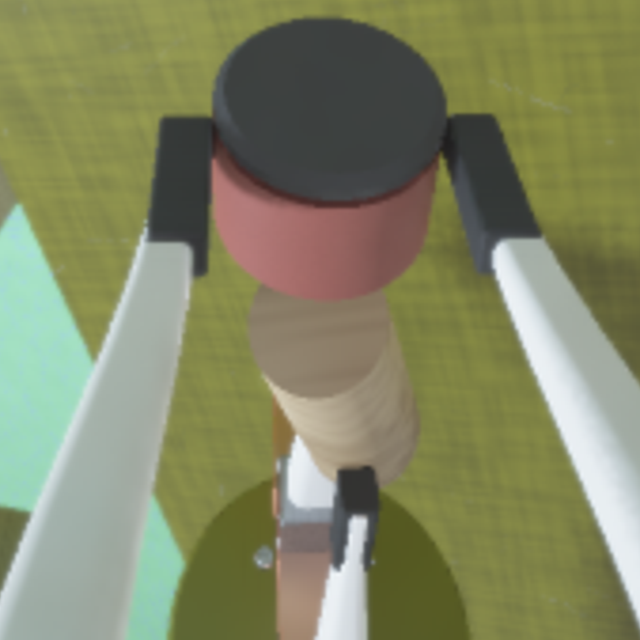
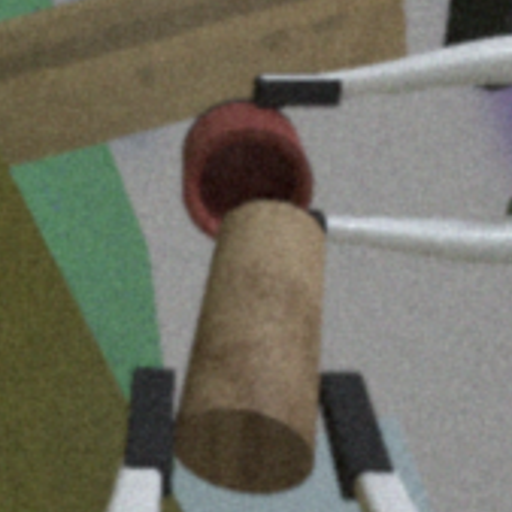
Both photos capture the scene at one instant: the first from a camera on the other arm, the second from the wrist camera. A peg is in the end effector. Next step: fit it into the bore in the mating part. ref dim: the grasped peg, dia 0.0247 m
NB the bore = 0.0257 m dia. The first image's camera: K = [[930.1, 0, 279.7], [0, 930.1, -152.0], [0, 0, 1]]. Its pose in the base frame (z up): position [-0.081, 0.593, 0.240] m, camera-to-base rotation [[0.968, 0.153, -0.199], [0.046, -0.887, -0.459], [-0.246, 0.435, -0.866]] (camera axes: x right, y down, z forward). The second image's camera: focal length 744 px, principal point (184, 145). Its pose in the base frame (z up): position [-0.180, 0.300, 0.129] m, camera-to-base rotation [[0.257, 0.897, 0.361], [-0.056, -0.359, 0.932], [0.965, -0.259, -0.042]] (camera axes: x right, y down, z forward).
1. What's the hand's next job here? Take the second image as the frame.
Swing the peg's back end 13 degrees right and 11 degrees to the near side, pivoting on its tip. Move the peg 3 mm left and 1 mm to the near side. Then slide it straight in.
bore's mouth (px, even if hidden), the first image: (321, 201)
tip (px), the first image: (317, 319)
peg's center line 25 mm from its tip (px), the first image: (340, 373)
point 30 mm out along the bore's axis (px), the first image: (311, 314)
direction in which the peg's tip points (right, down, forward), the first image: [-0.20, -0.73, -0.65]
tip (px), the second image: (270, 243)
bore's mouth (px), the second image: (247, 189)
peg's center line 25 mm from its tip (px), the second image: (259, 327)
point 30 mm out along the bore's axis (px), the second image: (258, 247)
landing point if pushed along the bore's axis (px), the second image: (259, 192)
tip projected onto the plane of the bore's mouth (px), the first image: (326, 217)
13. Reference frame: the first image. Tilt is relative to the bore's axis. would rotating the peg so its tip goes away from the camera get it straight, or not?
yes
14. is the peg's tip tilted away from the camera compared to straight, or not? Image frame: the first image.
no
